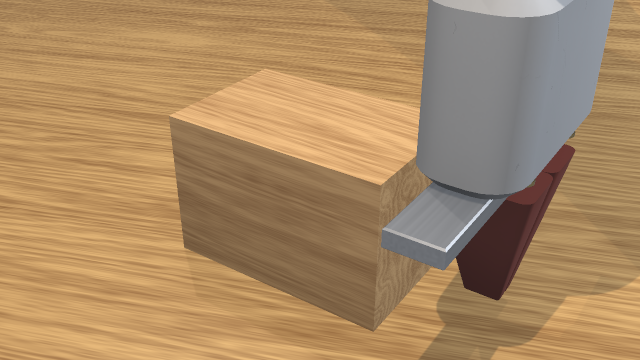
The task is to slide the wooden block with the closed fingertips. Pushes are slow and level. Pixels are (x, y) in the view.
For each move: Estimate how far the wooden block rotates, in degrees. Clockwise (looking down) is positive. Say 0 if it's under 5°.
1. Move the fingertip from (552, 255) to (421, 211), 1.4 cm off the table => -8
